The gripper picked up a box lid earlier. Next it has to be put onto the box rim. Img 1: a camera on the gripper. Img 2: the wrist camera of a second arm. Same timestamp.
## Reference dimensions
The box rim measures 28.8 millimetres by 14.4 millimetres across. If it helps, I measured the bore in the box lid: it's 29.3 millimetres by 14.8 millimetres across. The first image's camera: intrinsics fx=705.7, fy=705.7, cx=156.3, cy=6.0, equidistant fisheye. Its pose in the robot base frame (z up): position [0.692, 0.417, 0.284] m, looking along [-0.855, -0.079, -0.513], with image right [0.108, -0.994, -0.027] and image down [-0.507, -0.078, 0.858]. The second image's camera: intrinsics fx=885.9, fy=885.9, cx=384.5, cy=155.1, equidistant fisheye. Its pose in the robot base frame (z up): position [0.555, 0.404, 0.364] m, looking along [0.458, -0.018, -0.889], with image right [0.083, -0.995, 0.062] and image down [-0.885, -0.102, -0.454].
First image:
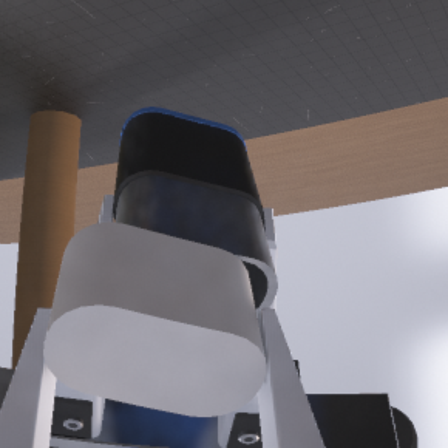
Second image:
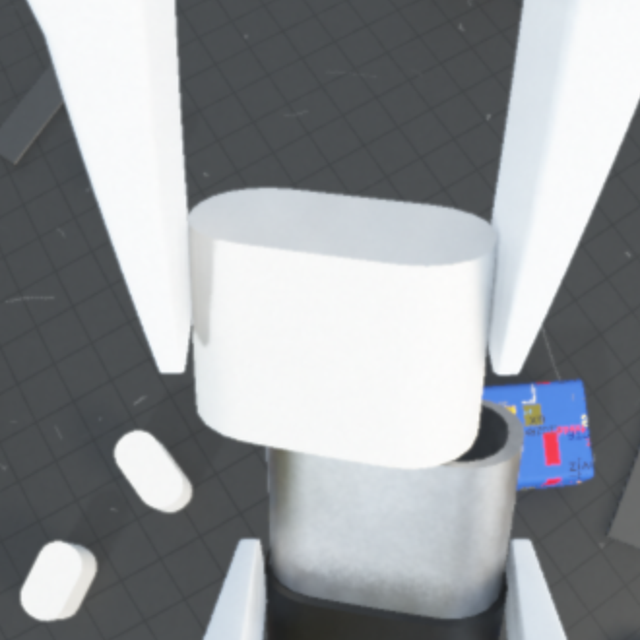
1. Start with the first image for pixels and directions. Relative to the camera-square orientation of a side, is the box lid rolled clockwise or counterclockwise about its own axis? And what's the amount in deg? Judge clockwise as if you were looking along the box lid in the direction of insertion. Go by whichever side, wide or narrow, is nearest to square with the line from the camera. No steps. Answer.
Clockwise, 17°
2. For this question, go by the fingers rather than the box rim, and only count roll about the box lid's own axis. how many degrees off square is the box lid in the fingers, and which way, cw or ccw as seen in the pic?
17° cw
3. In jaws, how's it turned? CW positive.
+17°
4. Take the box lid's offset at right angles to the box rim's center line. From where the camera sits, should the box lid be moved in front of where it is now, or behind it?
behind
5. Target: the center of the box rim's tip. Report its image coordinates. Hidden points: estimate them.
(194, 282)
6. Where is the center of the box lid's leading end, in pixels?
(156, 276)
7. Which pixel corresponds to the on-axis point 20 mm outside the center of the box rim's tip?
(201, 359)
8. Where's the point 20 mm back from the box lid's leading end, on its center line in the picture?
(156, 353)
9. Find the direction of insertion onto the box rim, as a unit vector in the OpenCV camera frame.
[0.00, -0.22, 0.98]
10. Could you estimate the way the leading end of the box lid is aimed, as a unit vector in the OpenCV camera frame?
[0.00, -0.22, 0.98]
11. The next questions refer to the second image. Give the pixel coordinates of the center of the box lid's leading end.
(335, 413)
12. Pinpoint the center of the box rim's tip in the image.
(394, 421)
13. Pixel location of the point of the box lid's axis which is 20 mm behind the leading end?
(339, 249)
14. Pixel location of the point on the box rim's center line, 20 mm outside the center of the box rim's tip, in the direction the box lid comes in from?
(403, 256)
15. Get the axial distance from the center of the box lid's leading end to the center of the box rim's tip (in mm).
0.2 mm
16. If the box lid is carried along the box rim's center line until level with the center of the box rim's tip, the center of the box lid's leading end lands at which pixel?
(335, 414)
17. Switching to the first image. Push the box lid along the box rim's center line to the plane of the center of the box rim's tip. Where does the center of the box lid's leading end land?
(156, 276)
